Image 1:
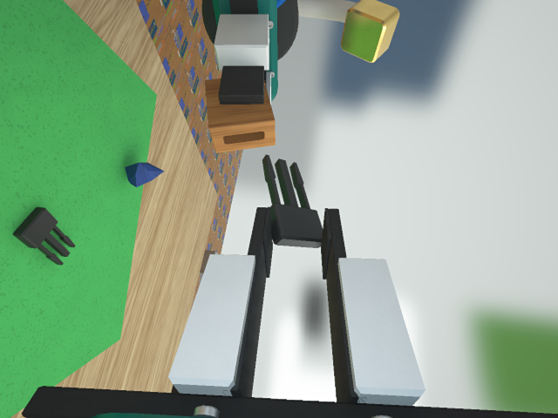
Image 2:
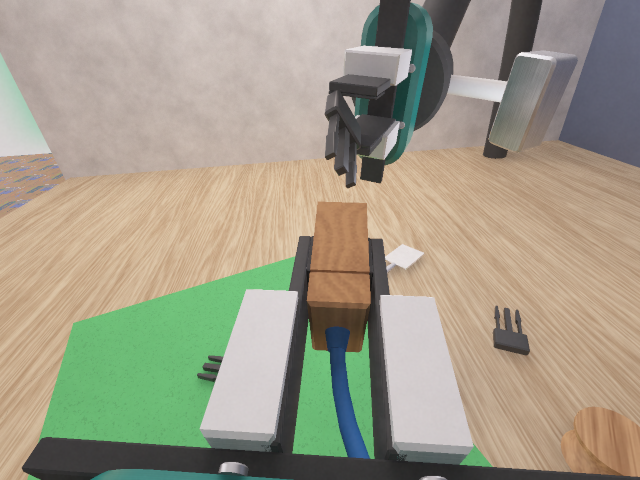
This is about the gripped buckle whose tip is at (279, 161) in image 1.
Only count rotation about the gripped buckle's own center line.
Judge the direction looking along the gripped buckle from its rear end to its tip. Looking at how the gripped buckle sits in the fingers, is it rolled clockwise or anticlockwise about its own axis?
clockwise
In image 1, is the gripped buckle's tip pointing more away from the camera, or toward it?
away
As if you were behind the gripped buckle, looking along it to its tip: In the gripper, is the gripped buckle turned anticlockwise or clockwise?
clockwise
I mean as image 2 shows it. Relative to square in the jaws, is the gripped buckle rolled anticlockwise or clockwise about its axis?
anticlockwise
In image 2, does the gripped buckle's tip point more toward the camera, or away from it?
toward
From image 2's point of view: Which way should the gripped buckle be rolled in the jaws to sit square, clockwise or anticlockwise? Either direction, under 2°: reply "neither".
clockwise
